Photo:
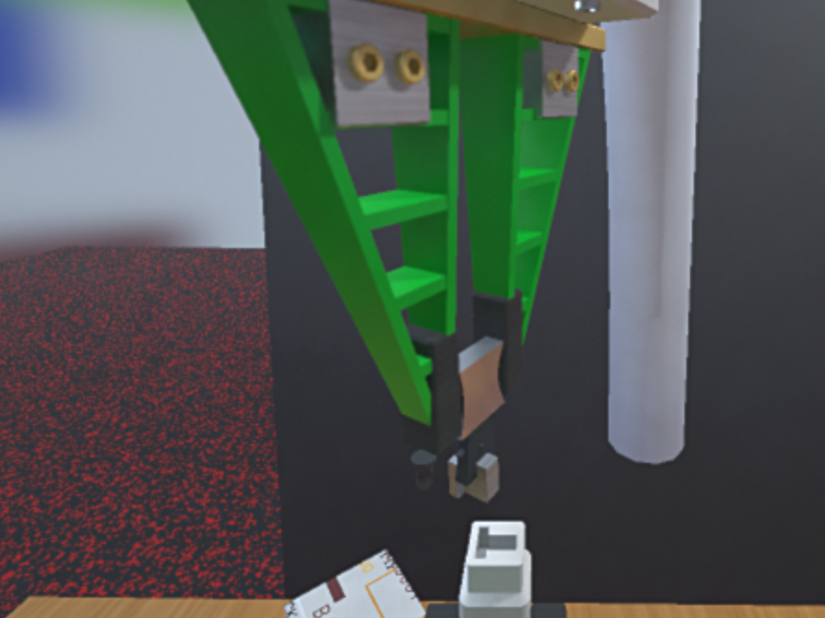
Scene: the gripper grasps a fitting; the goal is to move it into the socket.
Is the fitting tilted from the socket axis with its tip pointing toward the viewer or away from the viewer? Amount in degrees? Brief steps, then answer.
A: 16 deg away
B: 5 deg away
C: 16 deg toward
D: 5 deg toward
If it were straight, the fitting would be seen about 54° from end-on
It's seen about 49° from end-on
Its back end leans 54 - 49 = 5° toward the viewer, so its tip points away from the viewer
Final answer: B
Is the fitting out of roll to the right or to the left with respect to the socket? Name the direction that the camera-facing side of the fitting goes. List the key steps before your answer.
Across its tip, its midline runs from [462, 482] to [492, 496]
Matched to the socket, that would run from [459, 489] to [495, 489]
So it's rolled about 31° to the left
Final answer: left
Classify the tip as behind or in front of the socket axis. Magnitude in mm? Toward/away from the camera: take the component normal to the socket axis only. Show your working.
Tip at [477, 489], socket at [496, 542]
Gap along the axis ≈ 10.4 mm
Pushed straight in, it lands at [477, 533]
Its miss has a component of 10.6 px away from the viewer
Scale that way ≈ 3.53 px/mm
Offset = 10.6 / 3.53 = 3.0 mm
Final answer: 3.0 mm behind
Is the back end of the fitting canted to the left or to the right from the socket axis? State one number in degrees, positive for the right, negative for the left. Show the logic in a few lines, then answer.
Tip at [477, 489]
30 mm back along its center line: [474, 365]
If it were straight, that would be at [475, 359]
The difference has a component of 1.6 px to the left
At about 4.68 px/mm, that's 1.6 / 4.68 = 0.3 mm
Its back end leans asin(0.3 / 30) = 1° that way, so its tip points to the right
Final answer: -1
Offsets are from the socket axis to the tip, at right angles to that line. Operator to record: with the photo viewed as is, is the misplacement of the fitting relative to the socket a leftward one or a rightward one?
Leftward
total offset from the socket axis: 5.1 mm
